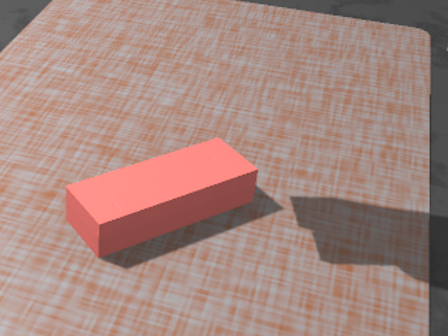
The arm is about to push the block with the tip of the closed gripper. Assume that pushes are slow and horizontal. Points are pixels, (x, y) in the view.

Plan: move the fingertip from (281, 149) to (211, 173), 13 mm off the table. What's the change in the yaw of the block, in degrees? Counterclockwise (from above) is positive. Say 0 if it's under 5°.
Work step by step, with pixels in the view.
In the view, it goes mostly left.
The center of mass is at (162, 194).
The push's line passes through the center of mass.
Pushing left, through the center of mass, slides it with almost no turn.
Answer: 0
